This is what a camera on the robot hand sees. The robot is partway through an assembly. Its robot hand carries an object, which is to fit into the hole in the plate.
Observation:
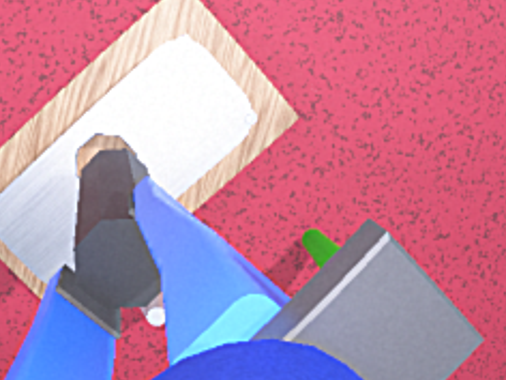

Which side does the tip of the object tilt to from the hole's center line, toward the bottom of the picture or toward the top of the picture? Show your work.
Tip at [114, 181]
50 mm back along its center line: [119, 221]
If it were straight, that would be at [110, 211]
The difference has a component of 9.9 px toward the bottom of the picture
At about 2.71 px/mm, that's 9.9 / 2.71 = 3.7 mm
Its back end leans asin(3.7 / 50) = 4° that way, so its tip points toward the top of the picture
Final answer: Up
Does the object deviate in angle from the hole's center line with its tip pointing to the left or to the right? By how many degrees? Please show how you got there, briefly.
Tip at [114, 181]
50 mm back along its center line: [119, 221]
If it were straight, that would be at [110, 211]
The difference has a component of 8.7 px to the right
At about 2.82 px/mm, that's 8.7 / 2.82 = 3.1 mm
Its back end leans asin(3.1 / 50) = 4° that way, so its tip points to the left
Final answer: Left, 4 deg
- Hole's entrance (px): [105, 164]
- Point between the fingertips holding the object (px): [124, 254]
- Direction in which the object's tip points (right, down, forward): [-0.05, -0.24, 0.97]
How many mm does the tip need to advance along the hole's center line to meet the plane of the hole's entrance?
Hard to tell when looking along the axis: probably 31 to 61 mm. A side view would settle it.
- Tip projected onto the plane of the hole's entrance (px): [117, 163]
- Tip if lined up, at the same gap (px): [101, 182]
